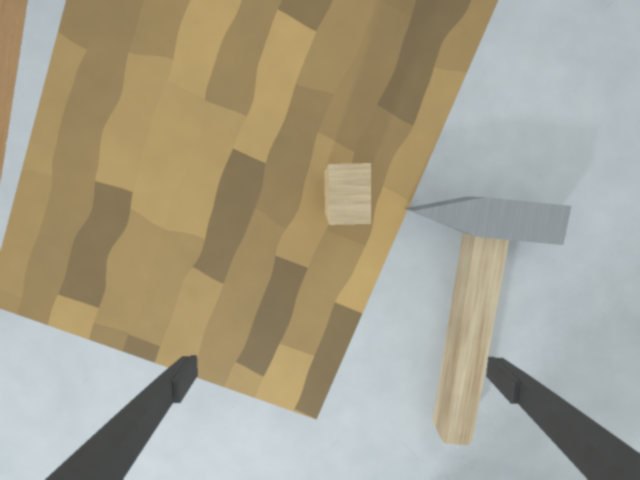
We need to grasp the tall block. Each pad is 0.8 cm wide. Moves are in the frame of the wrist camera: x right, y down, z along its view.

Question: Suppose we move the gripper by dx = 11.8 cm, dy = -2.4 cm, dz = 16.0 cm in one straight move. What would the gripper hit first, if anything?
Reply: Nothing

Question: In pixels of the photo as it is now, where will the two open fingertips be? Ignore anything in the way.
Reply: (412, 262) and (532, 263)

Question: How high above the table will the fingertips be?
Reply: 2.1 cm
